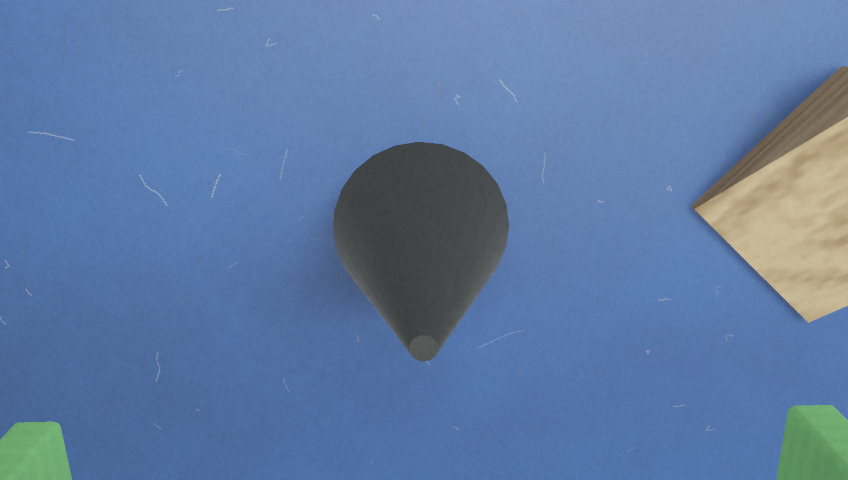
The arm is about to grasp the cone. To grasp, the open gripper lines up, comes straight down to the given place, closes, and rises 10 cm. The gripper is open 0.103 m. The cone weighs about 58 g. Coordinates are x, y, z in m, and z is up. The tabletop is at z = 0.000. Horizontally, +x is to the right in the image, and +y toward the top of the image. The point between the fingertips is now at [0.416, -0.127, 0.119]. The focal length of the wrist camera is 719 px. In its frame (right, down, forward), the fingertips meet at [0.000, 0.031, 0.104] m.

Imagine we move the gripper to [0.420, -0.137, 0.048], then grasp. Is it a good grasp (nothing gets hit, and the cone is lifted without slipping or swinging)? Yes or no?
Yes

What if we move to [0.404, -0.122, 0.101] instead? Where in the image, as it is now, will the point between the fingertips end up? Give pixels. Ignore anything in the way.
[351, 357]

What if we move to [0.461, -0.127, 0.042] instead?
[601, 260]

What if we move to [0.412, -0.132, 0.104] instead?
[399, 422]

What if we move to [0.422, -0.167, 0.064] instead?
[446, 451]

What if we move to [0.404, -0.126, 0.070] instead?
[363, 305]

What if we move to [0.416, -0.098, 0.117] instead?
[425, 258]
